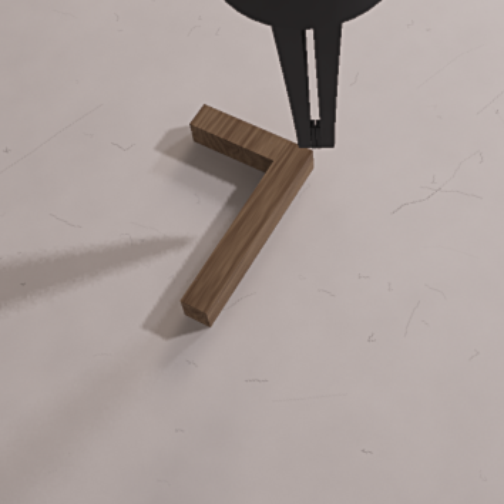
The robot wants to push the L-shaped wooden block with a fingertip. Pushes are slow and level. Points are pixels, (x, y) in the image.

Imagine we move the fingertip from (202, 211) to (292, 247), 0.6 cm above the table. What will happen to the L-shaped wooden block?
It slides, and turns counterclockwise by about 30° (seen from above).
